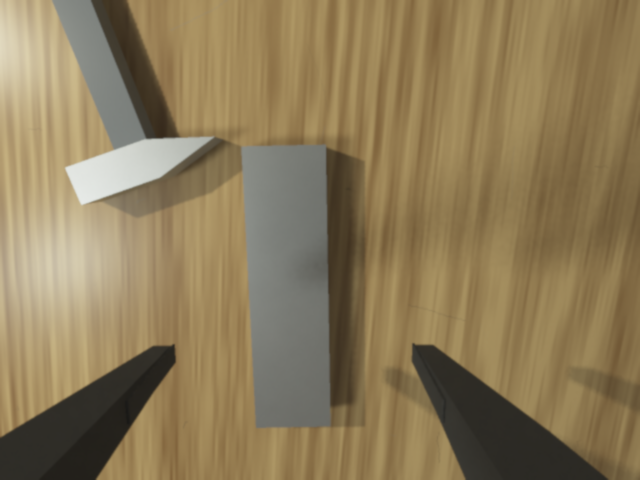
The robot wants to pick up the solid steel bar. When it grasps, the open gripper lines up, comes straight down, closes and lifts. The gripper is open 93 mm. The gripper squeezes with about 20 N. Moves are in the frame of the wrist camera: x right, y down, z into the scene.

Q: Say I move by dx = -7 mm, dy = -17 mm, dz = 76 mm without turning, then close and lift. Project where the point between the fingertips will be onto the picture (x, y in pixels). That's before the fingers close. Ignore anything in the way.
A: [290, 287]

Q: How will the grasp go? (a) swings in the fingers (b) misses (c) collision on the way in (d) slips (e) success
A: e

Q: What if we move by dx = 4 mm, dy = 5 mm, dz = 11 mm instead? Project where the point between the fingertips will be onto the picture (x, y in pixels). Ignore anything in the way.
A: [303, 358]

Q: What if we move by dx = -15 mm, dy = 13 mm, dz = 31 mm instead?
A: [266, 362]
